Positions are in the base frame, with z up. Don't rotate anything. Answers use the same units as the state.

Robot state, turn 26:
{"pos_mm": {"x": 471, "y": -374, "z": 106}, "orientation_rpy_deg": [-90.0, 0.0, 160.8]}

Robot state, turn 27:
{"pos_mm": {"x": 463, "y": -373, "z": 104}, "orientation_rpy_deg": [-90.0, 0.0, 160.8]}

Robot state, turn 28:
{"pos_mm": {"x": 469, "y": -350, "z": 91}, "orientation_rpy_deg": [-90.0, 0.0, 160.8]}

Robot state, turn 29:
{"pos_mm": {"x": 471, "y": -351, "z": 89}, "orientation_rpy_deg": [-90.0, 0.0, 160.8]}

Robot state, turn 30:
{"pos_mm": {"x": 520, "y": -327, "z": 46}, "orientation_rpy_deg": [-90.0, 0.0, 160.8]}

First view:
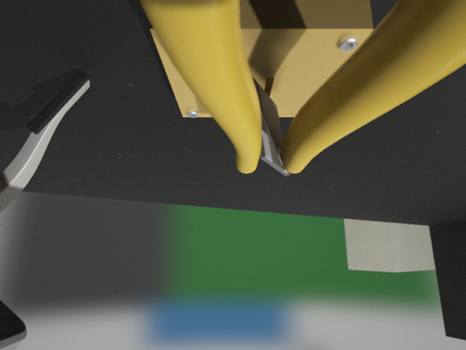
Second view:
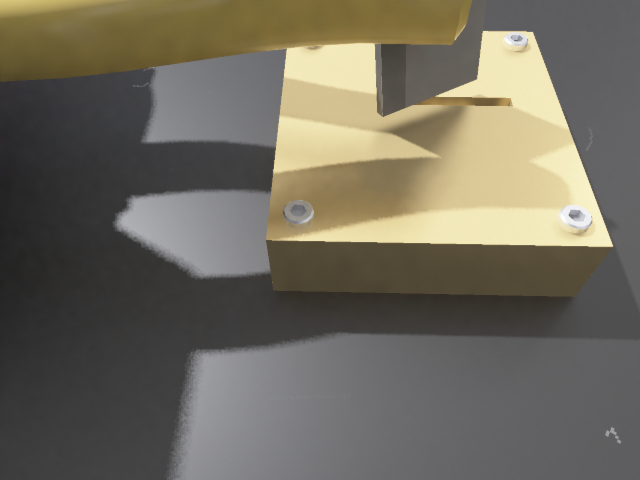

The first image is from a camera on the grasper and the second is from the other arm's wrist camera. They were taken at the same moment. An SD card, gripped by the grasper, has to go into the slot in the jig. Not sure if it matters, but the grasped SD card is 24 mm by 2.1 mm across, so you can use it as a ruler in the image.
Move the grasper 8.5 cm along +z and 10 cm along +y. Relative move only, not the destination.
{"x": 0, "y": 100, "z": 85}
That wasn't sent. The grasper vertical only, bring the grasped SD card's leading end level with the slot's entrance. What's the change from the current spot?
{"x": 0, "y": 0, "z": -3}
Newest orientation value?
[-90.0, 0.0, 160.8]
